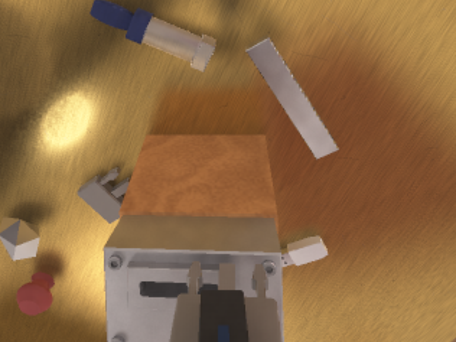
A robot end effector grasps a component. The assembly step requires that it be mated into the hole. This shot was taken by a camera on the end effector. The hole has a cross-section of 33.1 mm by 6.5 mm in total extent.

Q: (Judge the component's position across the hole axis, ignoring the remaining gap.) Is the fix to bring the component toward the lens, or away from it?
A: Away from the lens, 13 mm.

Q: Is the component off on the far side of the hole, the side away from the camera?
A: No

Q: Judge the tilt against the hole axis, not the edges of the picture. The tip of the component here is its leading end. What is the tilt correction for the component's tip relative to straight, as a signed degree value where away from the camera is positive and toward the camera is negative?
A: +6.5°

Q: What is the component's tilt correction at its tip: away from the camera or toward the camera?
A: The tip needs 6.5° away from the camera.

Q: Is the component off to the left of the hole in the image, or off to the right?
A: It's off to the right.

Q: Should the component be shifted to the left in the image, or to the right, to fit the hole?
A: It should be shifted to the left.

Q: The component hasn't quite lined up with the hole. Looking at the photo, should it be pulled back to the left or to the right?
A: It should be pulled back to the left.
